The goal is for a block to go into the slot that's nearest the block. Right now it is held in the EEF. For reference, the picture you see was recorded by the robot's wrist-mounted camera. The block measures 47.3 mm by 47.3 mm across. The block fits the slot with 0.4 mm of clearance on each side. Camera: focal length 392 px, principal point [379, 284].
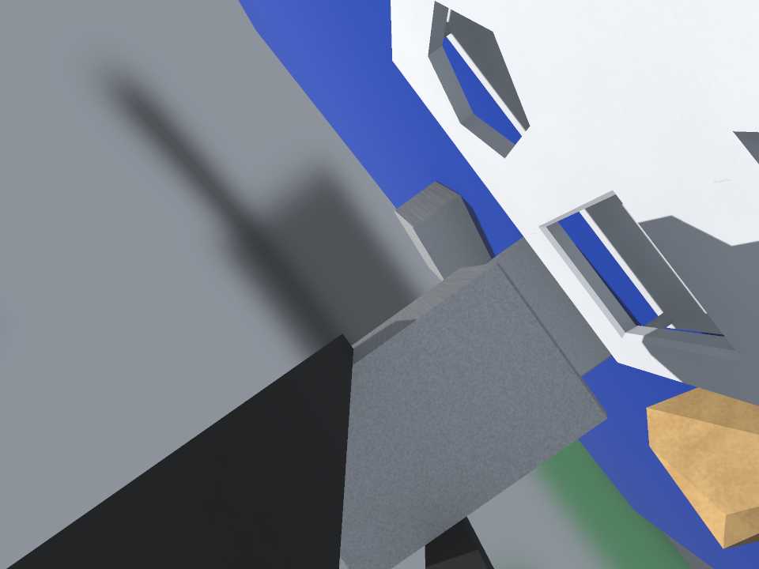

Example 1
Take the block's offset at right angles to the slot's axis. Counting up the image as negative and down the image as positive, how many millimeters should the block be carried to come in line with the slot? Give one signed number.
+4.9 mm
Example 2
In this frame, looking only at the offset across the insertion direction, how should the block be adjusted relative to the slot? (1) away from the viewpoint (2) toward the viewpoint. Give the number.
1
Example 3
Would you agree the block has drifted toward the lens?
Yes
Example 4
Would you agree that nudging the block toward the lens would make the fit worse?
Yes
